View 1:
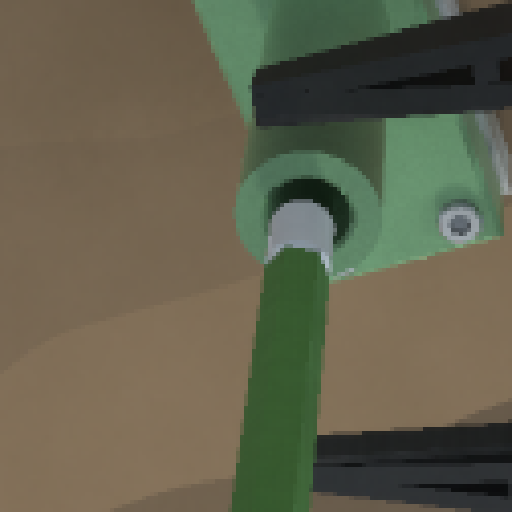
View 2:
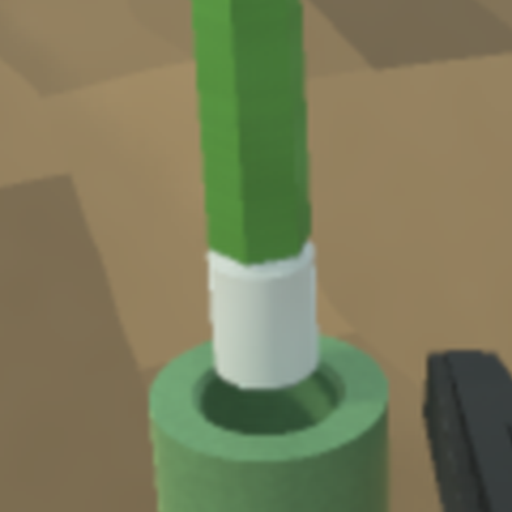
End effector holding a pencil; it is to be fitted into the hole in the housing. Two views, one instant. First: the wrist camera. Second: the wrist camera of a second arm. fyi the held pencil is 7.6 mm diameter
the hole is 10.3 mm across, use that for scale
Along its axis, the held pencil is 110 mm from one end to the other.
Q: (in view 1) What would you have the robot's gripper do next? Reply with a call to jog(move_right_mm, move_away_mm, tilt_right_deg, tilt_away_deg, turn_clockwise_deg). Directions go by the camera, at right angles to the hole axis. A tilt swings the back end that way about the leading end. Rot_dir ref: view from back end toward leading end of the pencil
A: jog(0.5, -0.1, 0, 0, 0)

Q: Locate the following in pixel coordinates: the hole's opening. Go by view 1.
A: (308, 217)

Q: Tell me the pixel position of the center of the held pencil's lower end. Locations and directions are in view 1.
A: (303, 223)

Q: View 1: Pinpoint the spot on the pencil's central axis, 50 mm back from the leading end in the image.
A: (273, 483)

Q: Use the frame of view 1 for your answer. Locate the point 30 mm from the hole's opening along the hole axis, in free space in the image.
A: (292, 358)

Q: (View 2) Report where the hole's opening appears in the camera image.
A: (268, 392)

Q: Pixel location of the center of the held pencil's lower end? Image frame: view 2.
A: (267, 371)

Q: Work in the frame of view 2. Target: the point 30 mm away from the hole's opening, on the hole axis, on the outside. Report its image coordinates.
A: (248, 13)

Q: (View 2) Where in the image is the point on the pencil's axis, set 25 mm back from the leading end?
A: (250, 59)

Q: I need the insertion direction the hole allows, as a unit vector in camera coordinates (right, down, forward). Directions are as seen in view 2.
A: [0.07, 0.91, 0.40]

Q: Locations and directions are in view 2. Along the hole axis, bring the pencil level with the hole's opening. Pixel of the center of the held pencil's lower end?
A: (268, 388)

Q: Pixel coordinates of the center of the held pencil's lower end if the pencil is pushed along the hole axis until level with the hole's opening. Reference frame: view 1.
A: (303, 217)
